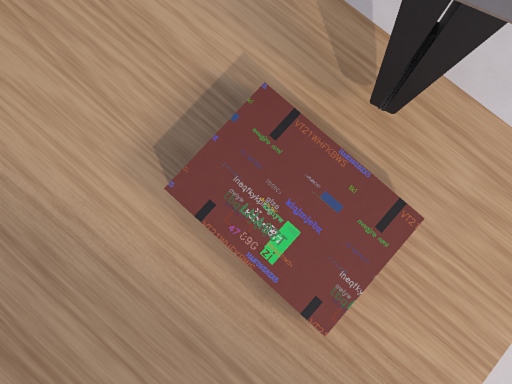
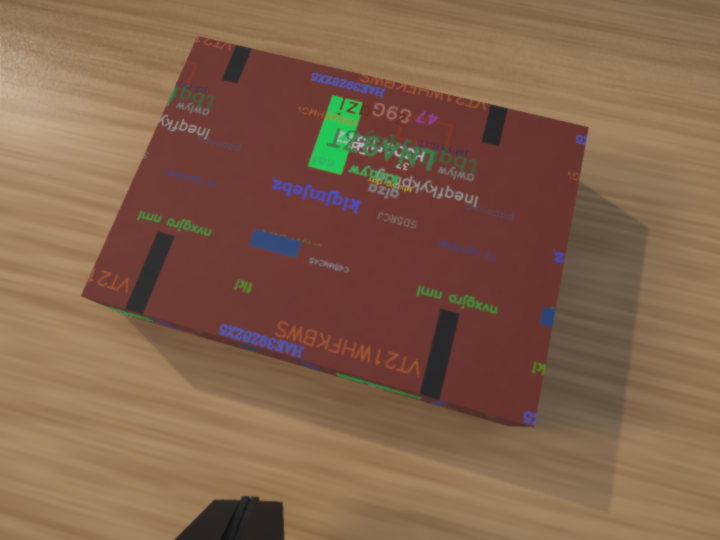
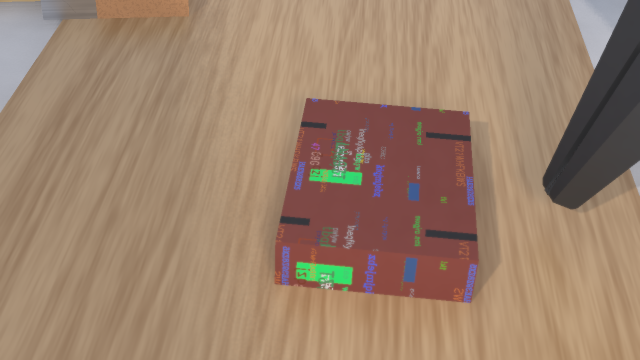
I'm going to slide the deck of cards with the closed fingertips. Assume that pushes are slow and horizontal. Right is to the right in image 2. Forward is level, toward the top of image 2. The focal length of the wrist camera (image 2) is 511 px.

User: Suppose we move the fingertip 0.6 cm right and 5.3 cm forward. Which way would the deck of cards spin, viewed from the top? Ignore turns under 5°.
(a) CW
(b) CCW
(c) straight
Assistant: a
